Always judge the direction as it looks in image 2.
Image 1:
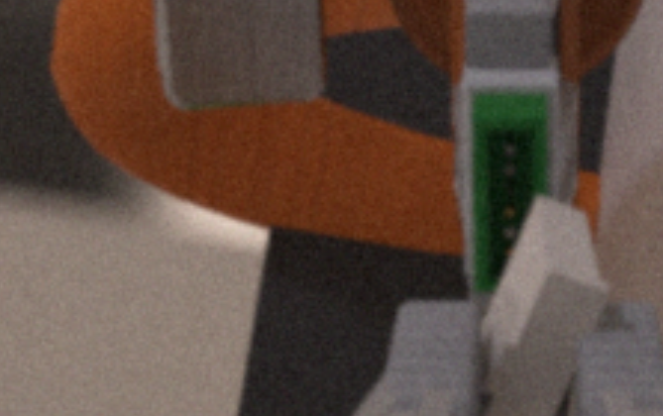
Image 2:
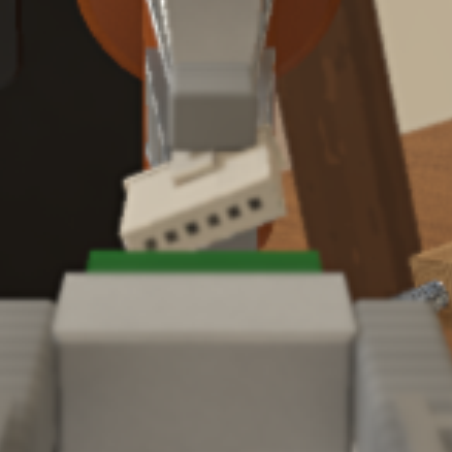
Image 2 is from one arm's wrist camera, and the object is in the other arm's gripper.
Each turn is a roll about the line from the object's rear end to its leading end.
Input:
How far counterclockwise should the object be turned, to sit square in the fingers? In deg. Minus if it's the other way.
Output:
-22
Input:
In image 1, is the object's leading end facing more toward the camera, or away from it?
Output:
Away
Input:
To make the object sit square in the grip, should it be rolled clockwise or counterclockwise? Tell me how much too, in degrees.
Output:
Clockwise, 22 deg
